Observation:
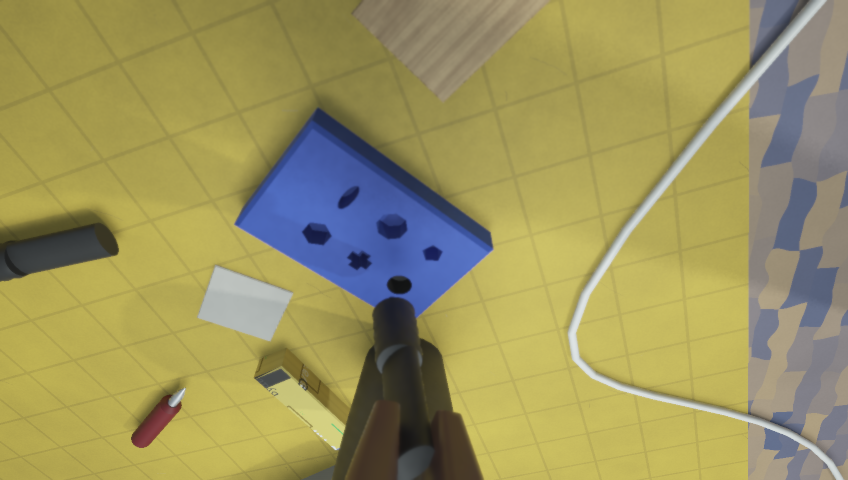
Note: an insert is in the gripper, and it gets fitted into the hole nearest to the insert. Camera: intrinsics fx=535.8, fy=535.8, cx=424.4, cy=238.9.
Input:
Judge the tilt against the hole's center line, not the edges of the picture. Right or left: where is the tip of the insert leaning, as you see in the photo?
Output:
left

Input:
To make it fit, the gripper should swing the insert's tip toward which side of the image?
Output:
Right

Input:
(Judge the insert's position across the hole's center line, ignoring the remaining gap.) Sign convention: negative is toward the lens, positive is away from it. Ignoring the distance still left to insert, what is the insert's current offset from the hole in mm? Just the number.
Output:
-5

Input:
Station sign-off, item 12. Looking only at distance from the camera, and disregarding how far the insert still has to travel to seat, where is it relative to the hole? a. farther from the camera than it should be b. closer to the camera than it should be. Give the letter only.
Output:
b

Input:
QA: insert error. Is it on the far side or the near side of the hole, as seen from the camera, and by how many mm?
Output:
Near side, 5 mm

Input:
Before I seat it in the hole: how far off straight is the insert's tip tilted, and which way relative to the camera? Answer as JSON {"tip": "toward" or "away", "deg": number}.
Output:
{"tip": "away", "deg": 8}

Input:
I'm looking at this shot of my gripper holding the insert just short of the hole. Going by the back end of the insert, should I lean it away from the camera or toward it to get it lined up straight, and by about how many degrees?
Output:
Away from the camera, 8°

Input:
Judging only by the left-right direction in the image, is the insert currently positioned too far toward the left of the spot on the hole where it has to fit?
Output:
Yes

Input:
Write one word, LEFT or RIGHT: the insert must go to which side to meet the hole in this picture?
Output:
RIGHT
